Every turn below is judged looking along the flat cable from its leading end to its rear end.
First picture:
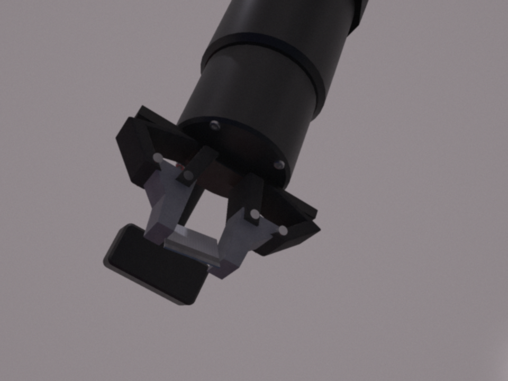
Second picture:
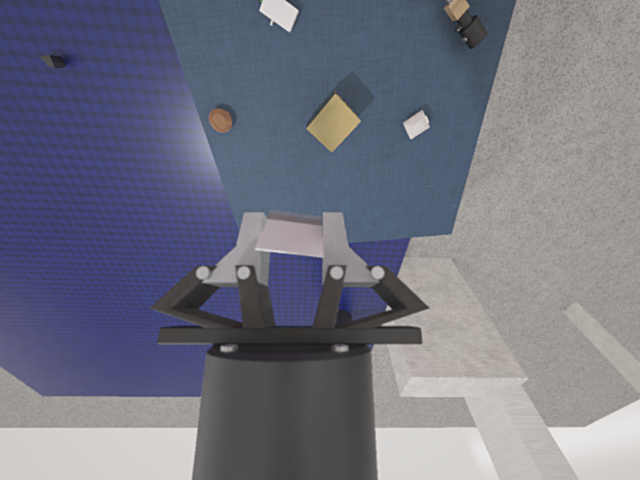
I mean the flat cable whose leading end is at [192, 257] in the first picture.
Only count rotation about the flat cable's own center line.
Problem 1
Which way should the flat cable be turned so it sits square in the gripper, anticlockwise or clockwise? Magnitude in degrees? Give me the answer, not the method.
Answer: Clockwise, 8.7°
